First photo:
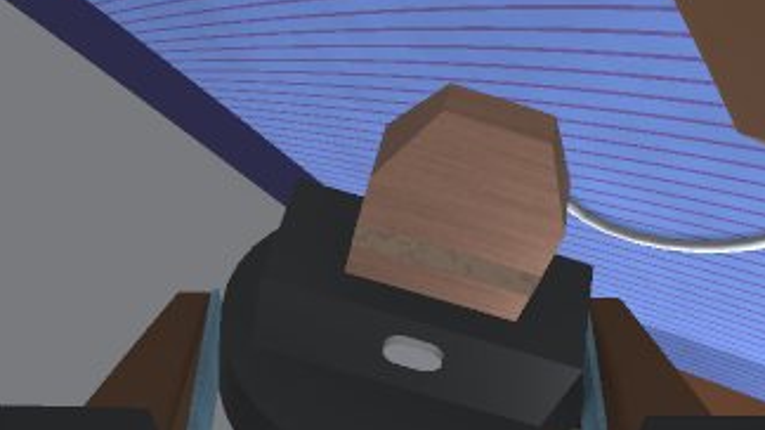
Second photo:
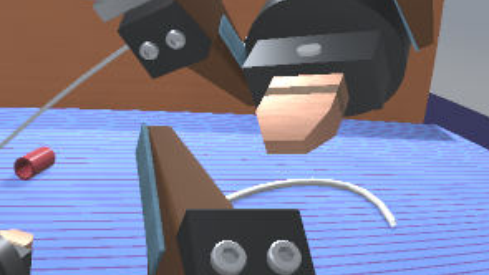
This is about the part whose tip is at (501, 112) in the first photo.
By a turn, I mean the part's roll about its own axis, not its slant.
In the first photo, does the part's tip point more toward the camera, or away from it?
Toward
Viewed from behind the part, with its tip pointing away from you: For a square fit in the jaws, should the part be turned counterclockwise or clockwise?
Clockwise
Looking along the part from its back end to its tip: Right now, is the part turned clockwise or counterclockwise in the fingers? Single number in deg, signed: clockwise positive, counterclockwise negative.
-11
